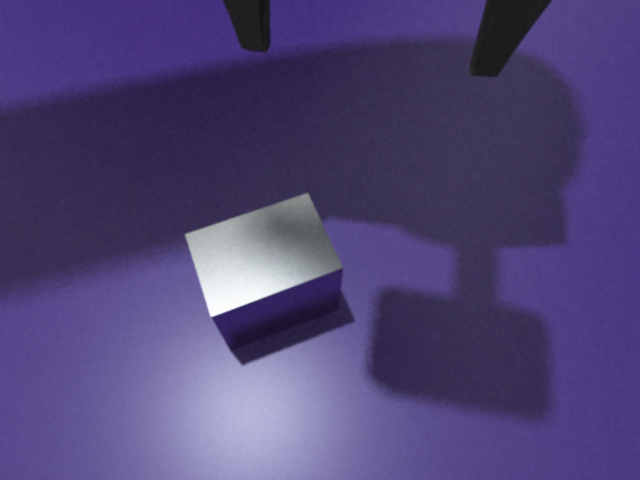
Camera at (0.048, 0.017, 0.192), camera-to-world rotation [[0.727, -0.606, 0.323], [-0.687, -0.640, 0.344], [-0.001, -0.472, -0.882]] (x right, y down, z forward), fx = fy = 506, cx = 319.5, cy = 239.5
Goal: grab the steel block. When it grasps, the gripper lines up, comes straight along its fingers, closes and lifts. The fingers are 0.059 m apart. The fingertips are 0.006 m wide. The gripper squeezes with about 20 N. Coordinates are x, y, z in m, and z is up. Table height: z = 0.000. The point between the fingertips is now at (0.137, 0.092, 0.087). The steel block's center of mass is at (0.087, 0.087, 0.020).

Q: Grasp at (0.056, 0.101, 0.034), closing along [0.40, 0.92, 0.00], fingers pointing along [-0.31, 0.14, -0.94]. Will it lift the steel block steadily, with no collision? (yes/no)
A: no
